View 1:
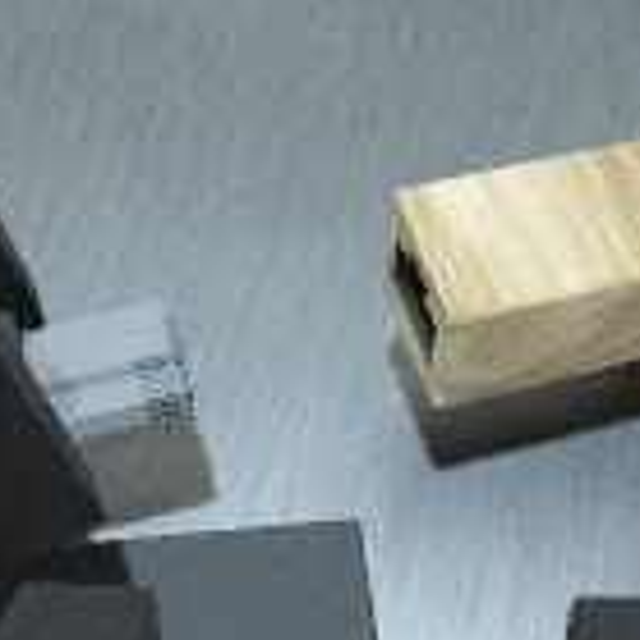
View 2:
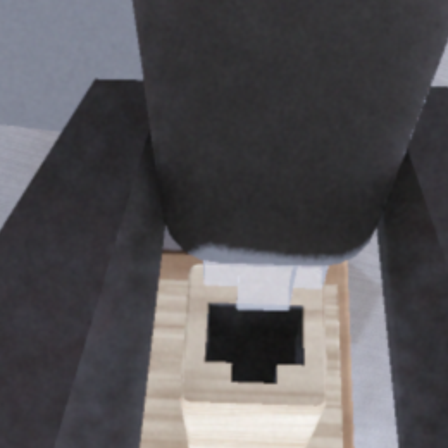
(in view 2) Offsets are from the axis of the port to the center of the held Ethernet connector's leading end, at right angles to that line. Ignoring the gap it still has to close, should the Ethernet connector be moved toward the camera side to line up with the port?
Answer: Yes
